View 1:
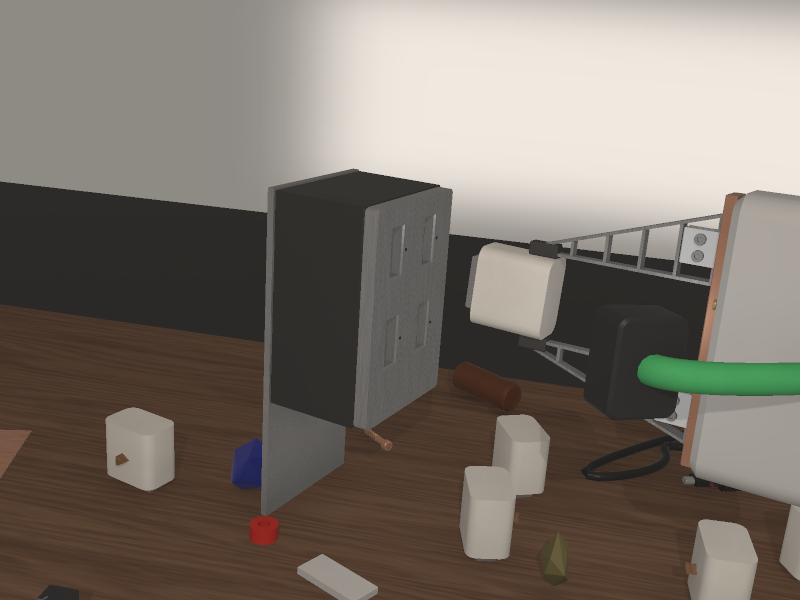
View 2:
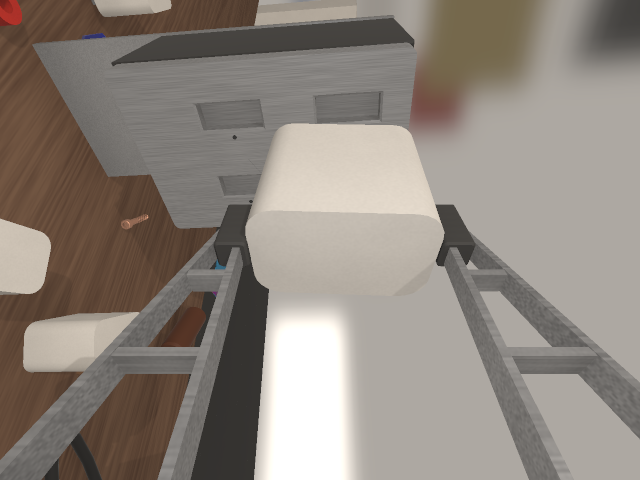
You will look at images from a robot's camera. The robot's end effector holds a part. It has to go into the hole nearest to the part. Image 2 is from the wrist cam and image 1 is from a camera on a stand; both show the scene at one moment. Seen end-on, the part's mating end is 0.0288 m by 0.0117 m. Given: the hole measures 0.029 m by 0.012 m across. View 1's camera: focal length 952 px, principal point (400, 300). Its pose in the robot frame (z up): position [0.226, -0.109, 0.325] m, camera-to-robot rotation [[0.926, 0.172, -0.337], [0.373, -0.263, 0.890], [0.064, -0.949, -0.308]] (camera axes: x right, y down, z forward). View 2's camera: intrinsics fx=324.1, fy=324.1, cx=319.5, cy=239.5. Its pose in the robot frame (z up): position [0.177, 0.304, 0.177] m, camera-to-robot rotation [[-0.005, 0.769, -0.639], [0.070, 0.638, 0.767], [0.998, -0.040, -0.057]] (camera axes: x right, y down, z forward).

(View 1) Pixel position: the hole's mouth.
(397, 252)
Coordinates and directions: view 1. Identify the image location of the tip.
(472, 279)
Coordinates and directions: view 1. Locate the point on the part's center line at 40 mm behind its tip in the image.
(542, 295)
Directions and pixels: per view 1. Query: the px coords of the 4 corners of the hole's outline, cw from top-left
(393, 229), (404, 226), (400, 274), (390, 279)
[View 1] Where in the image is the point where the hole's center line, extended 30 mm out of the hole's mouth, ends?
(443, 262)
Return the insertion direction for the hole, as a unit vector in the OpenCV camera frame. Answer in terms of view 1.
[-0.86, -0.21, 0.46]
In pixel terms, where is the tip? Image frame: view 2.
(341, 155)
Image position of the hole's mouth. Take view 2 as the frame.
(348, 109)
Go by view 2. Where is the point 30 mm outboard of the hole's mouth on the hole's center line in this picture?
(351, 138)
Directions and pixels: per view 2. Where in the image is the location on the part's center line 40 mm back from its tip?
(341, 240)
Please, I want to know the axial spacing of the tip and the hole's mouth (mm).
50.3 mm
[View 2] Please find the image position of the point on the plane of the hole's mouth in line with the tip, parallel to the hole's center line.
(337, 102)
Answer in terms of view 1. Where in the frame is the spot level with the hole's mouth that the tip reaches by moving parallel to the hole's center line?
(393, 261)
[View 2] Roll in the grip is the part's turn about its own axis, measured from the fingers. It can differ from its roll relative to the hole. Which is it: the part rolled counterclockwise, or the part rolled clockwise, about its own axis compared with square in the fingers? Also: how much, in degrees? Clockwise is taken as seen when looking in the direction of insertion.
0°
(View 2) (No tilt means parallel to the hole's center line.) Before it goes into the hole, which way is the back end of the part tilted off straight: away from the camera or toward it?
The back end is tilted 2° away from the camera.
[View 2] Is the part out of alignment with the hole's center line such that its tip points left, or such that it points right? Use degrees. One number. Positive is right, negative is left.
2
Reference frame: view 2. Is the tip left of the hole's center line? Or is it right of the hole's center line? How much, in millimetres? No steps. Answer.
left, 4.3 mm
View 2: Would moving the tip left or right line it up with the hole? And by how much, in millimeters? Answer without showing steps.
right, 4.3 mm
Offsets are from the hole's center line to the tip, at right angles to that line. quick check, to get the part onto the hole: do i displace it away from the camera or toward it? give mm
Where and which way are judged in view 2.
away from the camera, 3.9 mm
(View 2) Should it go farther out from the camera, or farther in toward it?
Farther out from the camera, 3.9 mm.
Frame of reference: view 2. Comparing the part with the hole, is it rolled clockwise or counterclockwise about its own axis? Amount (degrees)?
clockwise, 4°
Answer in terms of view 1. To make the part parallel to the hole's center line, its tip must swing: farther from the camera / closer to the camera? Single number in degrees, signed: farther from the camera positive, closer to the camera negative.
3
